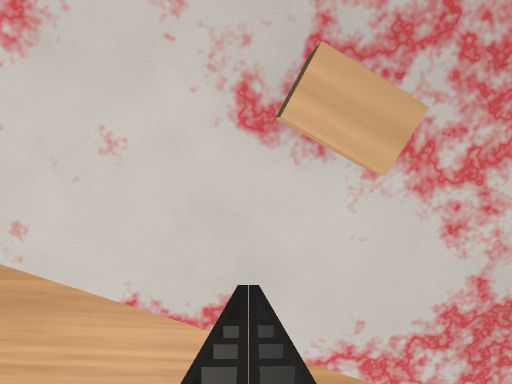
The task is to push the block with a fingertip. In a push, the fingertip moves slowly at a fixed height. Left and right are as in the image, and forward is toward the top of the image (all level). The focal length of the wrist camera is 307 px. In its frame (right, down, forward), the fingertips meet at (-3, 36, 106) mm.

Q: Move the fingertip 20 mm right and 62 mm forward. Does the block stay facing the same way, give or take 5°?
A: No

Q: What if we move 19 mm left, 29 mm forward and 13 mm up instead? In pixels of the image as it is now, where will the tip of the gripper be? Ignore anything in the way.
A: (182, 229)

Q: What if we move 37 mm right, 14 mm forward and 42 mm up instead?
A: (429, 344)
